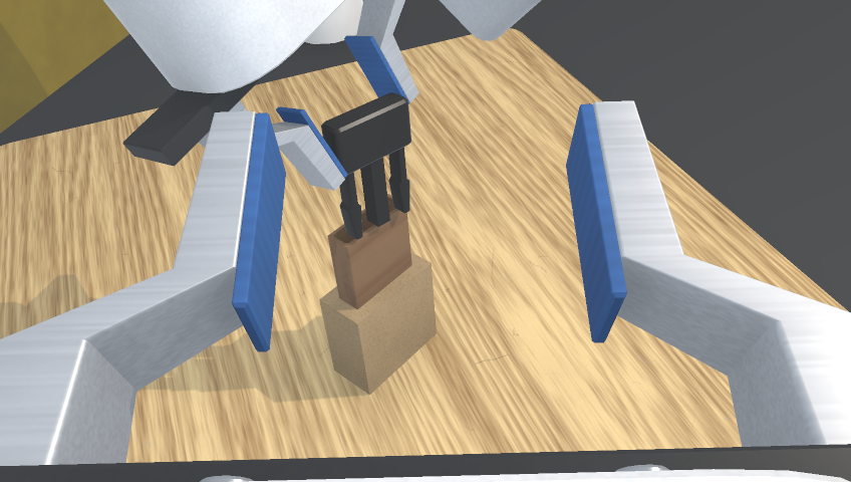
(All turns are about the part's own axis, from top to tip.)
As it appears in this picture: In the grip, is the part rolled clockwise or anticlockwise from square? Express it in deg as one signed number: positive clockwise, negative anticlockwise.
10
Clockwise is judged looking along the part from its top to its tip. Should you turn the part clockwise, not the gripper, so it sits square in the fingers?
no
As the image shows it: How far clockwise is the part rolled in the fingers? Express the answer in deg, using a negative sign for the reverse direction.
10
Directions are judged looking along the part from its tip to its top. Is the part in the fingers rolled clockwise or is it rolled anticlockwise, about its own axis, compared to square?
anticlockwise
